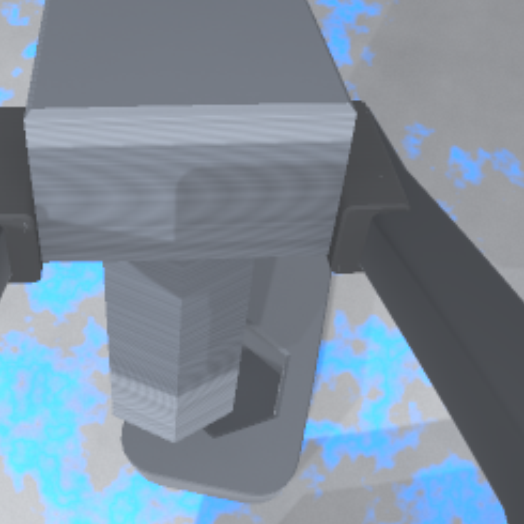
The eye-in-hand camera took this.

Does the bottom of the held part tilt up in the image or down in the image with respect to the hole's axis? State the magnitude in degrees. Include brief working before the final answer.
Bottom at x=171, y=385
50 mm back along its center line: x=176, y=237
If it were straight, that would be at x=153, y=318
The difference has a component of 86.5 px up in the image
At about 4.97 px/mm, that's 86.5 / 4.97 = 17.4 mm
Its top leans asin(17.4 / 50) = 20° that way, so its bottom points down in the image
Answer: Down, 20°

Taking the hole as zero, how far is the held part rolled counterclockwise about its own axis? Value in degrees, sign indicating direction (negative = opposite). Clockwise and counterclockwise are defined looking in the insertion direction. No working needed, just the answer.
+17

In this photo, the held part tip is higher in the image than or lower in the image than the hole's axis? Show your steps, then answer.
Bottom at x=171, y=385, hole at x=227, y=374
Gap along the axis ≈ 17.1 mm
Pushed straight in, it lands at x=175, y=401
Its miss has a component of 24.7 px down in the image
Scale that way ≈ 3.67 px/mm
Offset = 24.7 / 3.67 = 6.7 mm
Answer: Lower

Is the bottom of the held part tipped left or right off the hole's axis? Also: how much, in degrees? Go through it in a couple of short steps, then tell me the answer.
Bottom at x=171, y=385
50 mm back along its center line: x=176, y=237
If it were straight, that would be at x=153, y=318
The difference has a component of 23.7 px right
At about 5.39 px/mm, that's 23.7 / 5.39 = 4.4 mm
Its top leans asin(4.4 / 50) = 5° that way, so its bottom points left
Answer: Left, 5°
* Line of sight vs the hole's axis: 15°
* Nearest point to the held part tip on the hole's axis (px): x=228, y=356
